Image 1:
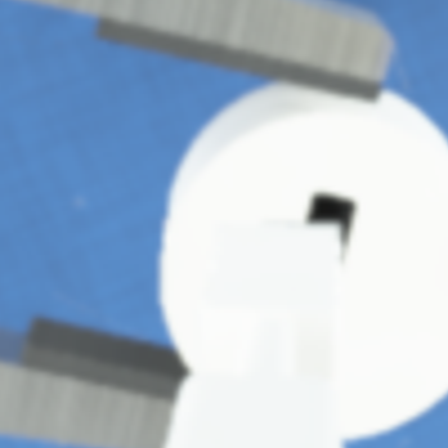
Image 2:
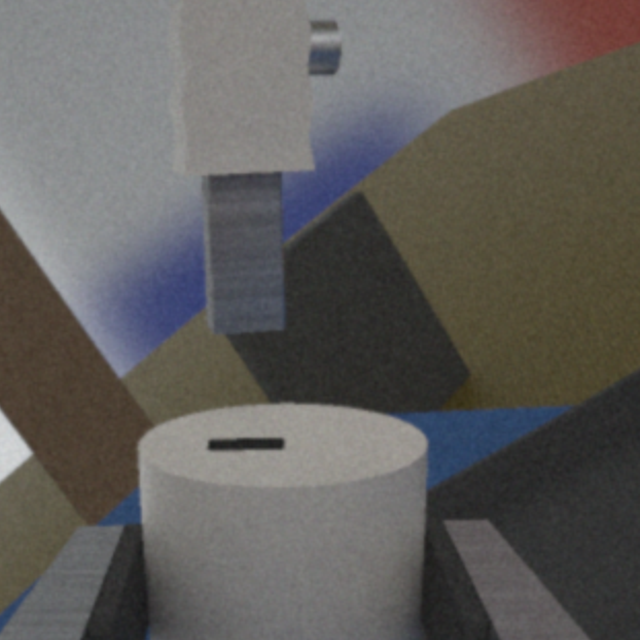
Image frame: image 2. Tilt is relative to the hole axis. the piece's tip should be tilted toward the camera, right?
yes

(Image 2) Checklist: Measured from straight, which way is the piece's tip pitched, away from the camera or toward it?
The tip is pitched 3° away from the camera.

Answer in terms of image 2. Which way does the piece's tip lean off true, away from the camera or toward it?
Away

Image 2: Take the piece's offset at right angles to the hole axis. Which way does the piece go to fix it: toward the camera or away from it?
Away from the camera, 5.0 mm.

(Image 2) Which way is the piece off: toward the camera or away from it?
Toward the camera, 5.0 mm.
